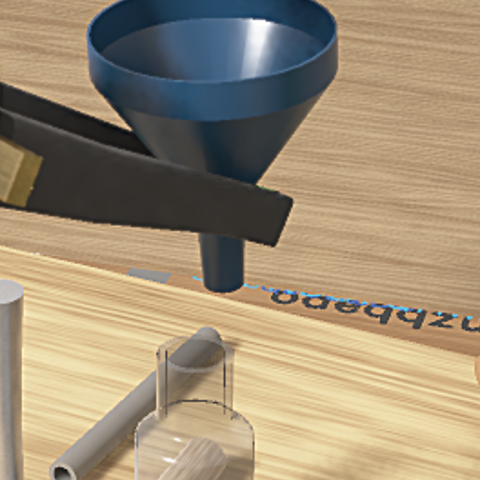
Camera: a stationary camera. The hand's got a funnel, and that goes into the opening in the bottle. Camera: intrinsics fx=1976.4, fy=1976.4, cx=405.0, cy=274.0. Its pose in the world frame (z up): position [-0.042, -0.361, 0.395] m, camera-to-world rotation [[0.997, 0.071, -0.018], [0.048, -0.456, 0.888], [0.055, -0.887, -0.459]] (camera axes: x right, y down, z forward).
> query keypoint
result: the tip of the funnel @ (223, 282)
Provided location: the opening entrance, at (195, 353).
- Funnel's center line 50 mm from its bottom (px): (216, 115)
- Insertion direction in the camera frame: [-0.05, 0.89, 0.46]
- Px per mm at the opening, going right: 3.7
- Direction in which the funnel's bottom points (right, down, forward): [-0.01, 0.86, 0.51]
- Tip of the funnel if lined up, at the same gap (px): (195, 296)
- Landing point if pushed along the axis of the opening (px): (222, 339)

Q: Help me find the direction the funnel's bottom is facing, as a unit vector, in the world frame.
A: [0.04, 0.06, -1.00]

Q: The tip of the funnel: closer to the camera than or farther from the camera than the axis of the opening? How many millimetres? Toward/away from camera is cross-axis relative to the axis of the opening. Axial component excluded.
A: Farther, 8.1 mm

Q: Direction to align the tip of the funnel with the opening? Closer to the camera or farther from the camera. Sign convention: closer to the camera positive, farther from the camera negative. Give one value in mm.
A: 8.1

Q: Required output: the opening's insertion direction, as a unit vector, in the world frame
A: [0.00, 0.00, -1.00]

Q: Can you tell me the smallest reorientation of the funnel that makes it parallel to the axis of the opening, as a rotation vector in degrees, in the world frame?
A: [-3, 2, 0]

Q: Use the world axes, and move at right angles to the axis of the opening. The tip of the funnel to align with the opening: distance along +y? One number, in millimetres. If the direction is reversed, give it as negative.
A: -9.0

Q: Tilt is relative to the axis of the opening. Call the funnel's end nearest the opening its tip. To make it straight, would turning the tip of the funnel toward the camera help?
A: Yes

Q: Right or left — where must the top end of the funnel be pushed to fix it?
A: It must be pushed to the right.

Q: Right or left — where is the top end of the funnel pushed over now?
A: It is pushed over to the left.
